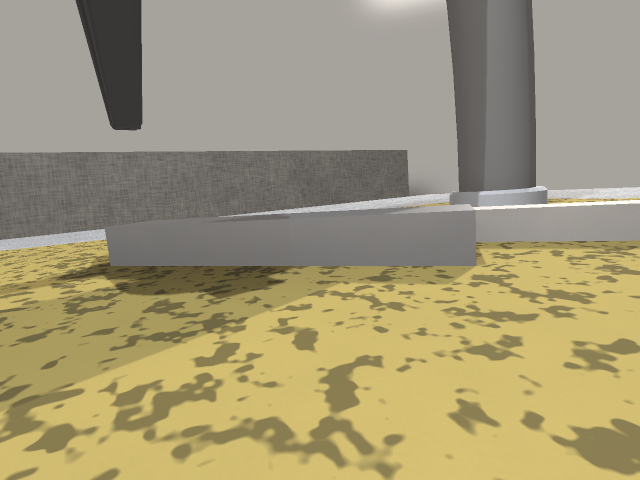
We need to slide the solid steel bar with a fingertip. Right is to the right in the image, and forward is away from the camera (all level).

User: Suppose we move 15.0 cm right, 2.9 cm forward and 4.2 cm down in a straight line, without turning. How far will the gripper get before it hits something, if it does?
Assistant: All the way
